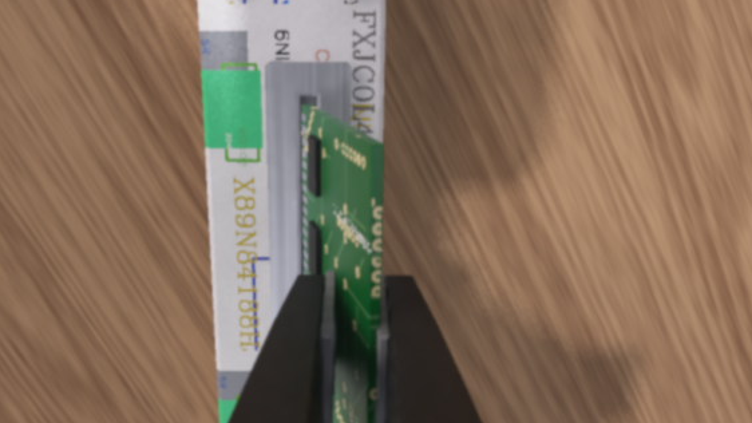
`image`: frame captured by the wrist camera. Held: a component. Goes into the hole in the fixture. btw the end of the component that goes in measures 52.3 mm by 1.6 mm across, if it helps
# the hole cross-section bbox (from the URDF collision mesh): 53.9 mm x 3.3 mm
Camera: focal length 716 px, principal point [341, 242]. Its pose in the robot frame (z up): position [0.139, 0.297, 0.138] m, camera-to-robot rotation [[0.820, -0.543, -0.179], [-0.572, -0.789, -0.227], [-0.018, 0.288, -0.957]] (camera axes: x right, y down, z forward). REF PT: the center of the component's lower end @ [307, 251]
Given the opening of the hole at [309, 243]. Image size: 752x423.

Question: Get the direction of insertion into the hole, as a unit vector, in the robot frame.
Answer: [0.00, 0.00, -1.00]

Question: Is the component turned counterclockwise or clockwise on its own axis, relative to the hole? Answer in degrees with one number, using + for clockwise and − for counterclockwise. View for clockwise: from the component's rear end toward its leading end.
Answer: 0

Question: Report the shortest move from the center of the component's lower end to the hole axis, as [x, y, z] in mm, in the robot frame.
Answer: [0.0, 0.0, 0.0]

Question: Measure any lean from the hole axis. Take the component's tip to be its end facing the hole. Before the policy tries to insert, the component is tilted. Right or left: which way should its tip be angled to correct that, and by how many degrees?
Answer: Right, 15 degrees

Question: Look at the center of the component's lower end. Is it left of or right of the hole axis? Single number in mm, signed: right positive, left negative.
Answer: 0

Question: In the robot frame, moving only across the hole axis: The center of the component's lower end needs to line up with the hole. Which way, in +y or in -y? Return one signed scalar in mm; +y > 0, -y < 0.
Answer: 0

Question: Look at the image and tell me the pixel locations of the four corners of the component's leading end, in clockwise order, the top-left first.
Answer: [301, 107], [310, 107], [313, 378], [304, 379]

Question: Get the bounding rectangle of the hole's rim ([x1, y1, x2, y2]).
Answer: [298, 96, 318, 373]

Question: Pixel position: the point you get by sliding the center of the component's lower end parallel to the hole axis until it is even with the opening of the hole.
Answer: [309, 243]
